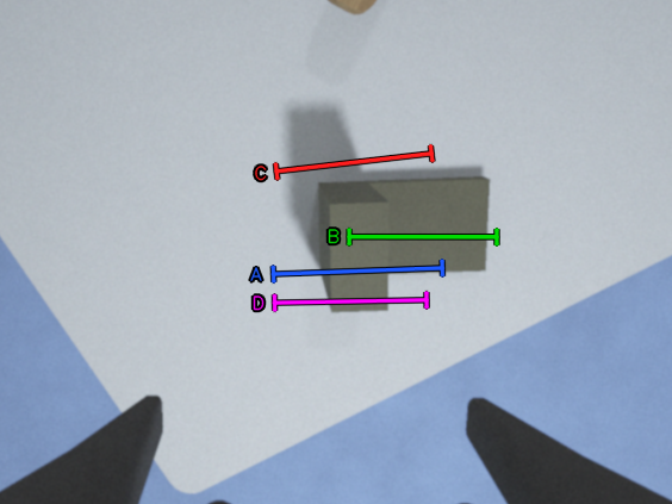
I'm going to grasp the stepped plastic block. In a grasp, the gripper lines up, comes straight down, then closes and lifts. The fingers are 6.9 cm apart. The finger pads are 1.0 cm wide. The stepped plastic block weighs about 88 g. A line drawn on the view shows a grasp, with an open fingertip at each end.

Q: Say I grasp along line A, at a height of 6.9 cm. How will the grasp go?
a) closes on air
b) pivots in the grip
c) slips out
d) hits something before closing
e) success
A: a
